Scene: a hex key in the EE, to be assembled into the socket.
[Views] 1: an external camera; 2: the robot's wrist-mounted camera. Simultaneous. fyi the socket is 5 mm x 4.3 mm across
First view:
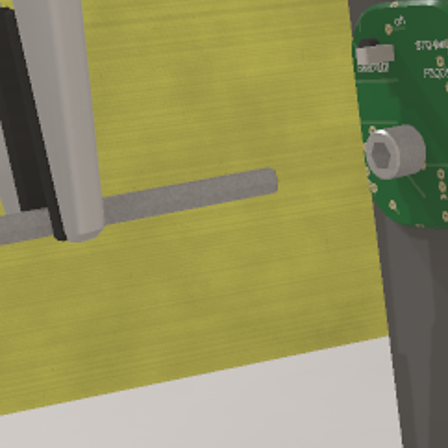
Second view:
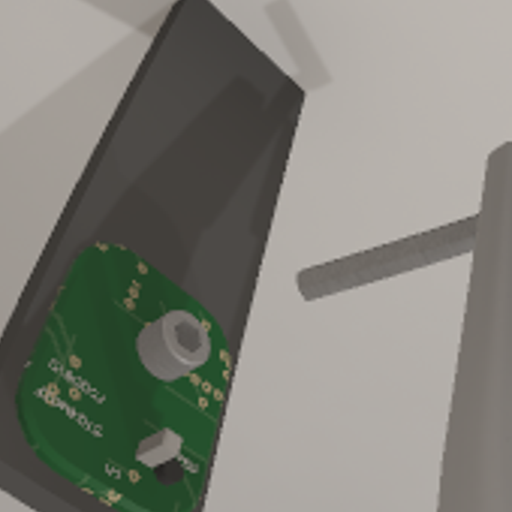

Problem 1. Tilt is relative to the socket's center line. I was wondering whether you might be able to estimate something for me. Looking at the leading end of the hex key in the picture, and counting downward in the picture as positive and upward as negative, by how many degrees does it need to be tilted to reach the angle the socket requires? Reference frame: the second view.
+13.5°

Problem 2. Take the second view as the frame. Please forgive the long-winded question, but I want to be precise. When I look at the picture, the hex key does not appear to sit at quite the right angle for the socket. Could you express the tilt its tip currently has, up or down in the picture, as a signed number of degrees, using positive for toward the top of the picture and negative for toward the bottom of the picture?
+13.5°

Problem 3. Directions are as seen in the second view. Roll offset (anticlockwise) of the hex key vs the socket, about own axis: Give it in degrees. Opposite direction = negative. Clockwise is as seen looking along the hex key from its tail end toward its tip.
-1.5

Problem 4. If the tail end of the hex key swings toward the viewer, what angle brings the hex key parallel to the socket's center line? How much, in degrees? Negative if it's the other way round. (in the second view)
9.1

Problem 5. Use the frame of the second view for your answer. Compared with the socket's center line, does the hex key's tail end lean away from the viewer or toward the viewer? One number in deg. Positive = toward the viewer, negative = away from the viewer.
-9.1

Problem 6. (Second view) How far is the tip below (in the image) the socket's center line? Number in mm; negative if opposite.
2.3

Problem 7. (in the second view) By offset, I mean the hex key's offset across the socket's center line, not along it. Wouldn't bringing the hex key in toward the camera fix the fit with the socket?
Yes

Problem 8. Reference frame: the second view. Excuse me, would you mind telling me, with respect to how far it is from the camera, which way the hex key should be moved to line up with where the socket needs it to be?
Nearer the camera
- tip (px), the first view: (273, 179)
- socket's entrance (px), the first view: (380, 155)
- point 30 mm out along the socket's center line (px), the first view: (233, 188)
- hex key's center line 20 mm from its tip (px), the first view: (149, 202)
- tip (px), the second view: (303, 285)
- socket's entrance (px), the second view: (188, 336)
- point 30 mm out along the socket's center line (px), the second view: (340, 241)
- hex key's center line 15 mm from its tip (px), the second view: (408, 253)
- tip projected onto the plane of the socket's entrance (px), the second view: (205, 345)
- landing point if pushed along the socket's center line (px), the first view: (369, 158)
